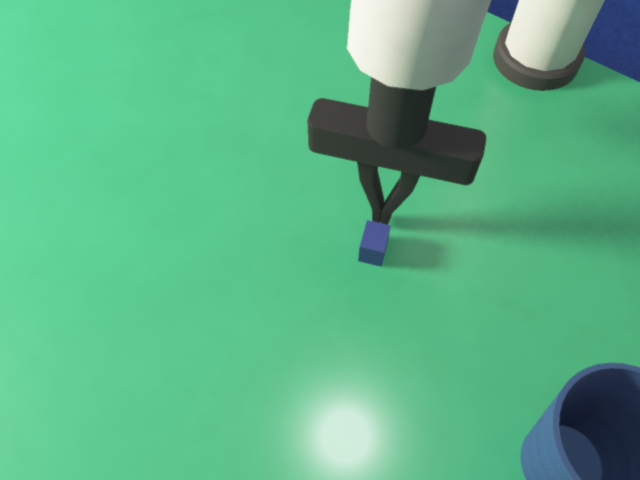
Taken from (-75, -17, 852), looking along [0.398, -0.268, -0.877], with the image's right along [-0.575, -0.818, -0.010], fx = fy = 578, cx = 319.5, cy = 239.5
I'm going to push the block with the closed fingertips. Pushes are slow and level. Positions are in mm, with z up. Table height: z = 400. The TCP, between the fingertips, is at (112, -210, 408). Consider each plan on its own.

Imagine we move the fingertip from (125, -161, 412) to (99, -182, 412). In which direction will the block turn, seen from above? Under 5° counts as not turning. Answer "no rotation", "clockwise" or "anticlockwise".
no rotation

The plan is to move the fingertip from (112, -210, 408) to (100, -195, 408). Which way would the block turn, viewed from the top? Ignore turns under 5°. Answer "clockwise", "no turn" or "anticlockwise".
no turn

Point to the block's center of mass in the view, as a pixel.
(374, 243)

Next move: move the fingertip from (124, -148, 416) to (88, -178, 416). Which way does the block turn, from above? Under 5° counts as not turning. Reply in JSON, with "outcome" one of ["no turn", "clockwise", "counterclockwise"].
{"outcome": "counterclockwise"}

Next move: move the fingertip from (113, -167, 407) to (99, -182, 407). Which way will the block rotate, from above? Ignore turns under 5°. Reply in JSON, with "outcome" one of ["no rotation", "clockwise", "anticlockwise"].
{"outcome": "no rotation"}

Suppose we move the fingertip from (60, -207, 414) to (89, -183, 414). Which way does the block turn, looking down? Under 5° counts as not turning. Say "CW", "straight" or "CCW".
CW

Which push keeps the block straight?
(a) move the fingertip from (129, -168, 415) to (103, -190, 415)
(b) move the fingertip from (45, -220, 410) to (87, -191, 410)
(b)

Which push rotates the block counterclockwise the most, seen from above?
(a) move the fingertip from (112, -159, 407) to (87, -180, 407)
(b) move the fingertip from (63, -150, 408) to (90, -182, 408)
(a)
